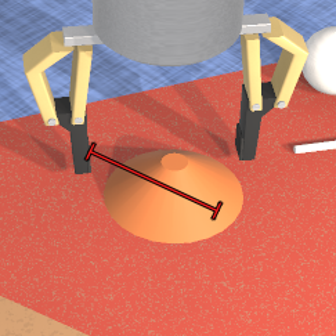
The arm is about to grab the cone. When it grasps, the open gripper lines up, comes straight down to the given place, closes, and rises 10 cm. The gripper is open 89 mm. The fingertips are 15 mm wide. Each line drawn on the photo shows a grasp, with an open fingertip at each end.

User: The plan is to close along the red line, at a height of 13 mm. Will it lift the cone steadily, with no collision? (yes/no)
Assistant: no
